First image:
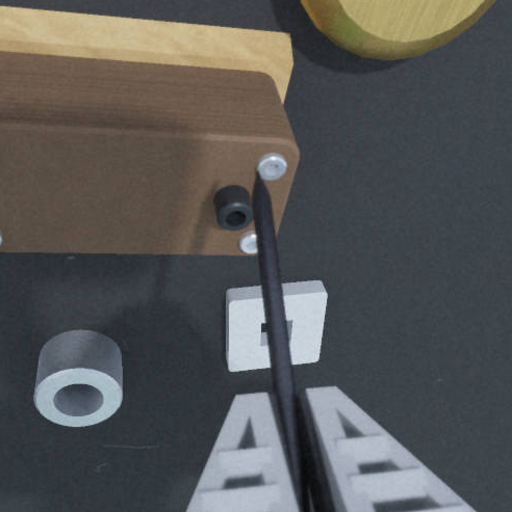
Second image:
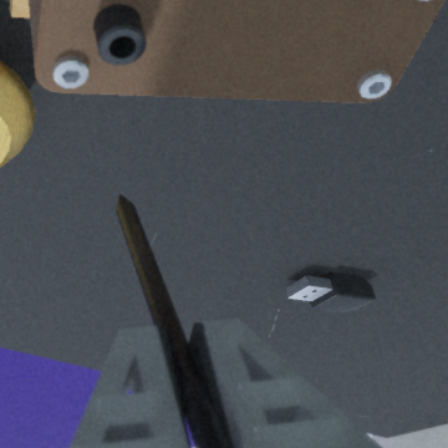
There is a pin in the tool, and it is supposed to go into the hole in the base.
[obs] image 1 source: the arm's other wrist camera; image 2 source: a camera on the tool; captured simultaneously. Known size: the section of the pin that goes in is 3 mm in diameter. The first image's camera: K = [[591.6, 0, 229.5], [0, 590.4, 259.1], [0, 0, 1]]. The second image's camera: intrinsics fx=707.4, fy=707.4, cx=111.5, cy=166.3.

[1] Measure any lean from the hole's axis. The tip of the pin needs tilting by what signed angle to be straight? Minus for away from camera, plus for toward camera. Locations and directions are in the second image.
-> +20°
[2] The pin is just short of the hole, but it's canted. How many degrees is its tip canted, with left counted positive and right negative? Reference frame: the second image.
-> +5°
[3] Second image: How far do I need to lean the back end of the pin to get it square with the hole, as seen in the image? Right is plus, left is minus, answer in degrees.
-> -5°
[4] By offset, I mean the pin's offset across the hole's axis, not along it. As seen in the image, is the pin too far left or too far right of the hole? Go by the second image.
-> Too far left
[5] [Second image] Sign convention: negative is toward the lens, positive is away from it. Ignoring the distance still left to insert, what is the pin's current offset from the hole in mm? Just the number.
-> 19.3
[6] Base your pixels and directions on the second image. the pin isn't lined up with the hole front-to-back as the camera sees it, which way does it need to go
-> forward, toward the camera
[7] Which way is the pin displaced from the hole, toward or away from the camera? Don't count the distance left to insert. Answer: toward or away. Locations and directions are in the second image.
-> away
